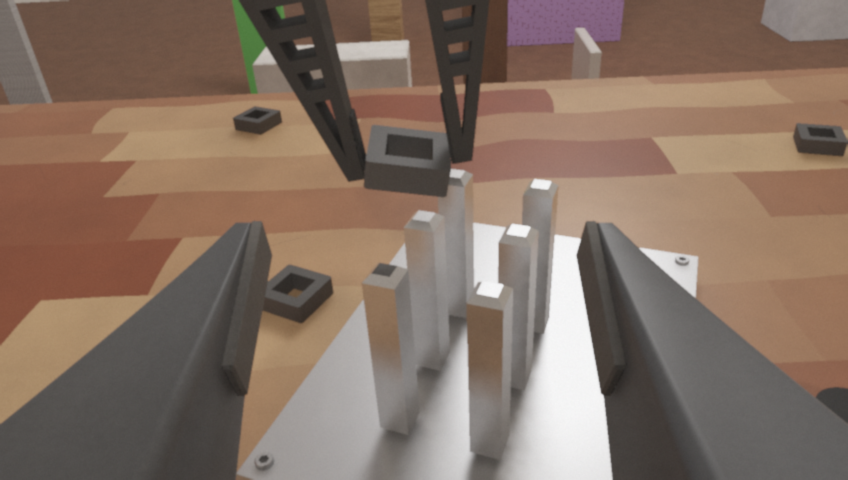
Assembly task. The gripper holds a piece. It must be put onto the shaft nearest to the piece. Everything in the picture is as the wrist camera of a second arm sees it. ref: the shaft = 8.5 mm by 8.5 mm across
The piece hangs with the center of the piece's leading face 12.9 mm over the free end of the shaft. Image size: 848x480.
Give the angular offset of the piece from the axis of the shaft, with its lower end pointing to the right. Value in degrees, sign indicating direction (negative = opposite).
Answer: -10

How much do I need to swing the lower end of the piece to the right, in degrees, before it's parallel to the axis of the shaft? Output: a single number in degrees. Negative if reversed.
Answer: 10

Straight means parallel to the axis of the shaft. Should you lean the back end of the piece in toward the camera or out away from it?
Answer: away

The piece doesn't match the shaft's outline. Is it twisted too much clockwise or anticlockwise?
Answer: anticlockwise

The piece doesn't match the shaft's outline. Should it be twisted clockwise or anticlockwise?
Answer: clockwise
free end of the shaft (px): (423, 216)
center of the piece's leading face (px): (406, 173)
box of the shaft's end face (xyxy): [412, 210, 435, 221]
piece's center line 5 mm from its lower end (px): (408, 156)
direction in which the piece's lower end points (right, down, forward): [-0.12, 0.81, 0.57]
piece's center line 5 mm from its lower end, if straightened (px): (405, 155)
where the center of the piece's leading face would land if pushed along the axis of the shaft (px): (409, 216)
